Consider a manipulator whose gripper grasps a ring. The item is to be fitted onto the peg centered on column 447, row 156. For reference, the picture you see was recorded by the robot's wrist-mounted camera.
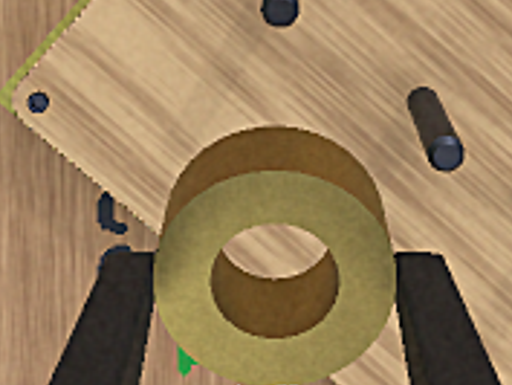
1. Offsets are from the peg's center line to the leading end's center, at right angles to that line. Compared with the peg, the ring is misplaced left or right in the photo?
Left

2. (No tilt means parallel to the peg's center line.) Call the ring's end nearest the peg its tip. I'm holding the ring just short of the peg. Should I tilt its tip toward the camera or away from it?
Away from the camera.

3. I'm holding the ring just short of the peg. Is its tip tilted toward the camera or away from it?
Toward the camera.

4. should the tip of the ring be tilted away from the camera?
yes
